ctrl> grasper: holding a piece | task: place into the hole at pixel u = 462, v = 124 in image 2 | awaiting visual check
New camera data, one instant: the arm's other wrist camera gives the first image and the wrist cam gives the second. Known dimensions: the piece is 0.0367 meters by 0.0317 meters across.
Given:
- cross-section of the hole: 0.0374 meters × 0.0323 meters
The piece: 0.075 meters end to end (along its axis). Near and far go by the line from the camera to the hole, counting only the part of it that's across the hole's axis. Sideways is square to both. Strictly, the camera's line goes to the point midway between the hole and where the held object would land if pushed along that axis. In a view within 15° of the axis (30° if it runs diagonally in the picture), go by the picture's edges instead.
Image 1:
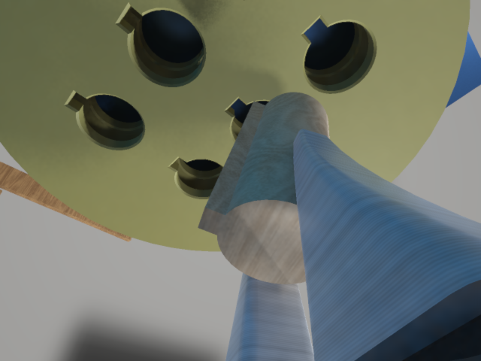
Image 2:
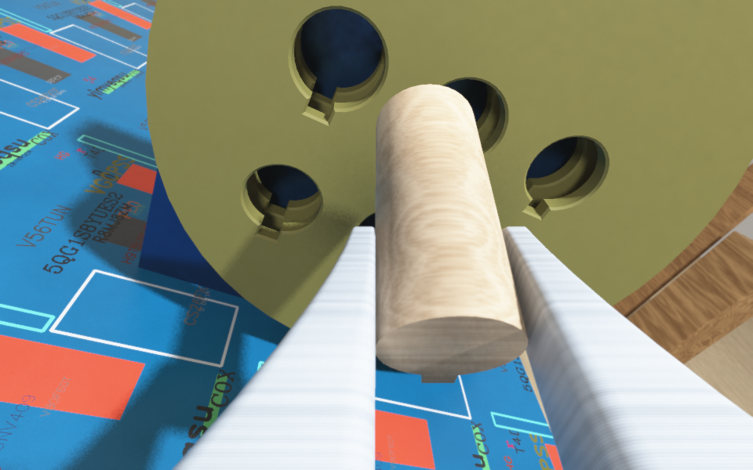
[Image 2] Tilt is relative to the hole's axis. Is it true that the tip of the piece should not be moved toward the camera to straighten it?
Yes
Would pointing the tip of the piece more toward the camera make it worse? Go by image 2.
Yes
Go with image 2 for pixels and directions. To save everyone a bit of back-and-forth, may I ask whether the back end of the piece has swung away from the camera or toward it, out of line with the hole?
Away
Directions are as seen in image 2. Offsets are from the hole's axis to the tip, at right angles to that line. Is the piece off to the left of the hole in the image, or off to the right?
It's off to the left.
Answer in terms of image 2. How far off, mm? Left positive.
12.4 mm
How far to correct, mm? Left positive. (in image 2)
-12.4 mm
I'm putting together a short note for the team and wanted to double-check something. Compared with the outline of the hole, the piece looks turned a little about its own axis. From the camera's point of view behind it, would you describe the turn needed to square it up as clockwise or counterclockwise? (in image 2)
Clockwise
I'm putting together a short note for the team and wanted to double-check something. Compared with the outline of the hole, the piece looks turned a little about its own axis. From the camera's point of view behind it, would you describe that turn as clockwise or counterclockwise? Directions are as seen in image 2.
Counterclockwise
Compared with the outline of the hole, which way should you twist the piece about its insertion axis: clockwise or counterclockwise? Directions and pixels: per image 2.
Twist it clockwise.
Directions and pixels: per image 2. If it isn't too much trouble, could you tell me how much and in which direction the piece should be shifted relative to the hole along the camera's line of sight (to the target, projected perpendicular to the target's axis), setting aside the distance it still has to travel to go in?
14.4 mm away from the camera
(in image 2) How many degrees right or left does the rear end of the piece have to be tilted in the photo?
9° right.
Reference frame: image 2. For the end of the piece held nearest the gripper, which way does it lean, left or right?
left
